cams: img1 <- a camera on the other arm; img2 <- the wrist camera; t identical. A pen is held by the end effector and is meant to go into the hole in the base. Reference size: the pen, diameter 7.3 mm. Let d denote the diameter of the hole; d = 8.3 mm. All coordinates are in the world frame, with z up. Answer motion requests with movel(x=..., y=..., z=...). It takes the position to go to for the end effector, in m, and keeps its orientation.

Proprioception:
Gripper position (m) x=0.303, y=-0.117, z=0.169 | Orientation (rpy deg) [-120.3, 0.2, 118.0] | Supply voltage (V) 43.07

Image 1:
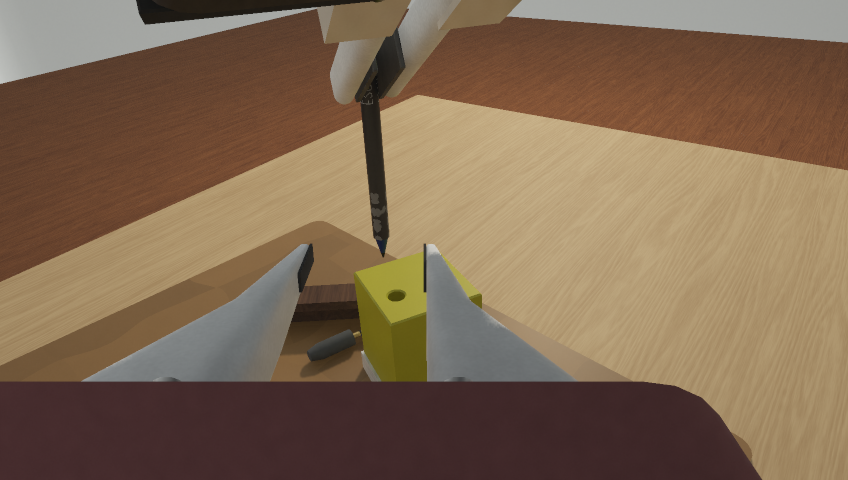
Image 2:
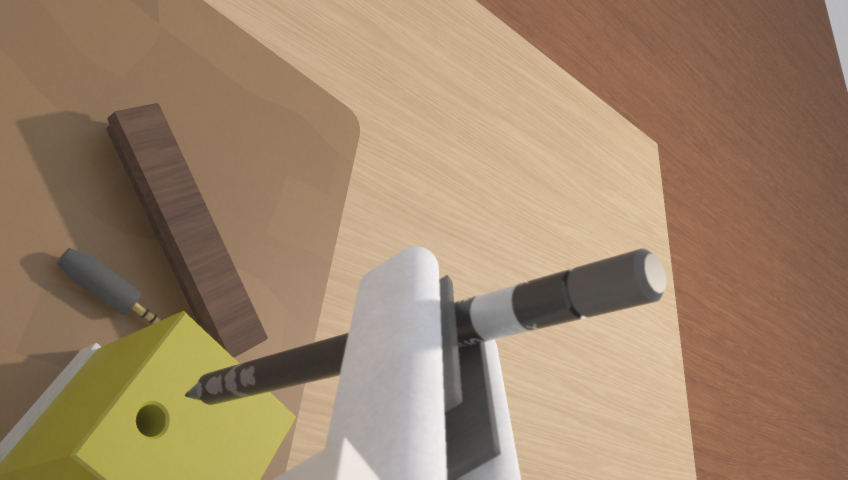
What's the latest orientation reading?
[-120.3, 0.2, 118.0]

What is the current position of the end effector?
x=0.303, y=-0.117, z=0.169

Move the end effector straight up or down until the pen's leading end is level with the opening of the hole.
movel(x=0.303, y=-0.117, z=0.145)

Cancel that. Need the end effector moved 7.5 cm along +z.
movel(x=0.303, y=-0.117, z=0.244)
